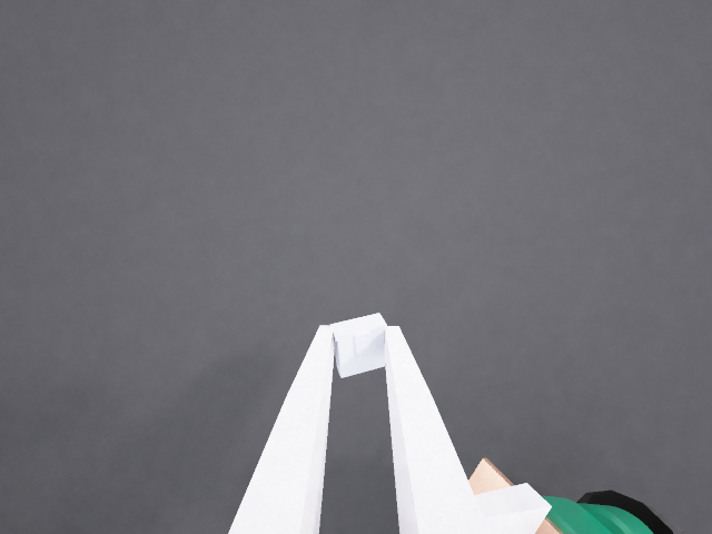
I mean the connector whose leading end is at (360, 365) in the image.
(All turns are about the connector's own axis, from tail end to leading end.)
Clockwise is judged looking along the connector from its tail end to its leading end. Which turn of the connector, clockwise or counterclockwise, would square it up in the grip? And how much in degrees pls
18 degrees clockwise
